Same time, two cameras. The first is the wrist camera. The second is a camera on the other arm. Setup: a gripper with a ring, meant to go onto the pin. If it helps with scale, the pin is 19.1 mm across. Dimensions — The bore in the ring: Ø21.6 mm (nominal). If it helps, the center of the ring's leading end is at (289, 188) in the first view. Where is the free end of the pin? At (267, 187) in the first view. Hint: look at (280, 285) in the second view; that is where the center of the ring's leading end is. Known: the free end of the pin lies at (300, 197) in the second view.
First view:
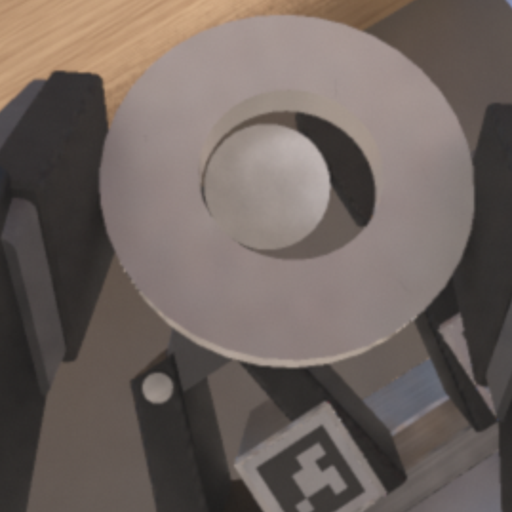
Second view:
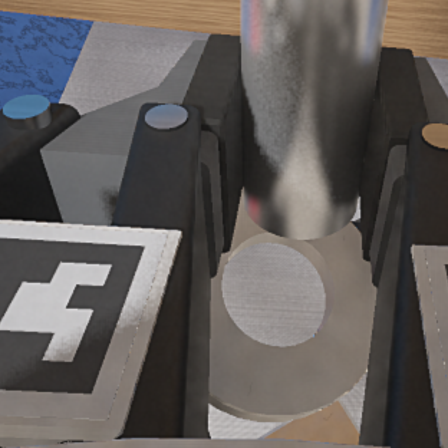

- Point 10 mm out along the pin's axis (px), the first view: (264, 187)
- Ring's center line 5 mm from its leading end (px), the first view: (292, 171)
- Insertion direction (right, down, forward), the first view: [-0.04, -0.03, 1.00]
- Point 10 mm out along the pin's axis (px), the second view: (298, 239)
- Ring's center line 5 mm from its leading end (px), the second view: (273, 294)
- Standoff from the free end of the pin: 20.5 mm
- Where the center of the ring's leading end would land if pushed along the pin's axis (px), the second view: (283, 204)
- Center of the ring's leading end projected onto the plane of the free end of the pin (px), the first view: (289, 188)
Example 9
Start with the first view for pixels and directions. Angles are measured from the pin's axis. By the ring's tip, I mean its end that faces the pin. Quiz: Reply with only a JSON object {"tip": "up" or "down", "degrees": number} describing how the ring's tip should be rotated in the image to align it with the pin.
{"tip": "up", "degrees": 22.7}
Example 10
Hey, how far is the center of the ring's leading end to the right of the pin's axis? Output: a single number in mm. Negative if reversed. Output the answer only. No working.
3.4
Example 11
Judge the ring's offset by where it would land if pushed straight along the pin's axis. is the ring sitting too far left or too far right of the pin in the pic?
too far right
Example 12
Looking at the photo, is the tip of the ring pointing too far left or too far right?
It's pointing too far left.
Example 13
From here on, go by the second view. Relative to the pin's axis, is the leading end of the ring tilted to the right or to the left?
Right
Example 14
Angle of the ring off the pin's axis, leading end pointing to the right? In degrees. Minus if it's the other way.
14.9
